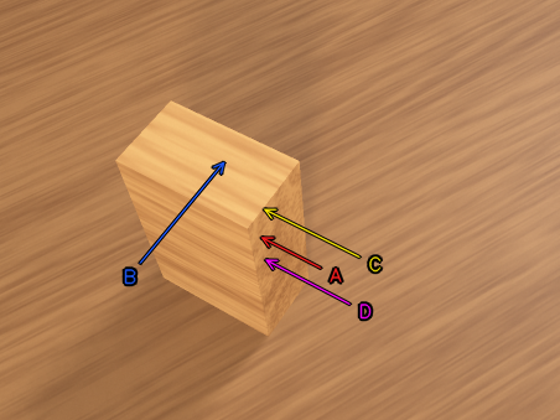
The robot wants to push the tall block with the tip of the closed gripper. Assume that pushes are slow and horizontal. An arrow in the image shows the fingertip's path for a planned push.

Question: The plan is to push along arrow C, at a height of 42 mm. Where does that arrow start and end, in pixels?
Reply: From [359, 257] to [265, 209]

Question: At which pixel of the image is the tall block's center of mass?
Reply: [223, 226]

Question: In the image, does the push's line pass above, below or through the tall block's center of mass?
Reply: Above it

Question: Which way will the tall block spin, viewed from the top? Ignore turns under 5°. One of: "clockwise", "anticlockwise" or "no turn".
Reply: anticlockwise
